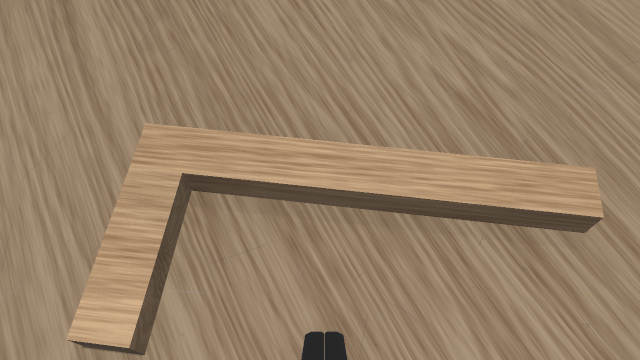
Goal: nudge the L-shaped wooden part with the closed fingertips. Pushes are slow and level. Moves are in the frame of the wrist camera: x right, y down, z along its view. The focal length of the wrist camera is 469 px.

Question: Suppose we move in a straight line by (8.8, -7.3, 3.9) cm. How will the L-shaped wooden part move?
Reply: It slides, and turns counterclockwise by about 20° (seen from above).
